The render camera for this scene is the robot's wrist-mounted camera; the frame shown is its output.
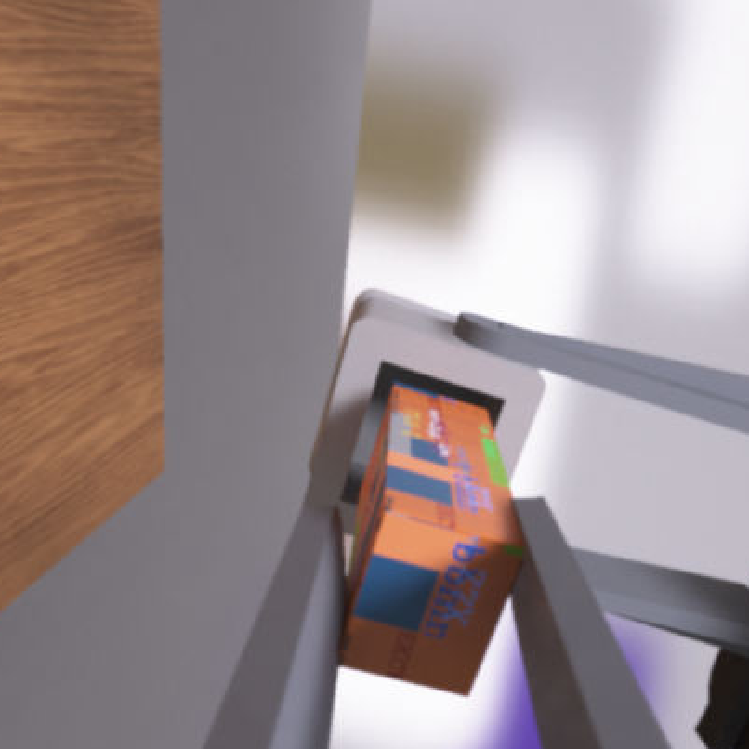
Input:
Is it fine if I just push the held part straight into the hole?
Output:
Yes. It's lined up and straight, so slide it straight in.
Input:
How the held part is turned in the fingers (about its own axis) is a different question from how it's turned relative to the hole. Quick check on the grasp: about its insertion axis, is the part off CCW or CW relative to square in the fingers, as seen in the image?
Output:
CW
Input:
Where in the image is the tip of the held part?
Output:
(422, 450)
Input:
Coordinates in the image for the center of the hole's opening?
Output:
(421, 451)
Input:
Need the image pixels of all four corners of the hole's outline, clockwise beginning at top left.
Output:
(381, 360), (505, 399), (457, 533), (339, 500)
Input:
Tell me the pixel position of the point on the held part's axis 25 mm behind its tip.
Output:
(424, 500)
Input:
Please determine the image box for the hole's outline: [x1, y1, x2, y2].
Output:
[339, 360, 505, 533]
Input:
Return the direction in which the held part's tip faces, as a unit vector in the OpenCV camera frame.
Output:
[-0.08, -0.39, 0.92]
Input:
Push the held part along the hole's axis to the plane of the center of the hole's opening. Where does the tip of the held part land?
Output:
(422, 448)
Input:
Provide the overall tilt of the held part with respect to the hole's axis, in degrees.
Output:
0.1°
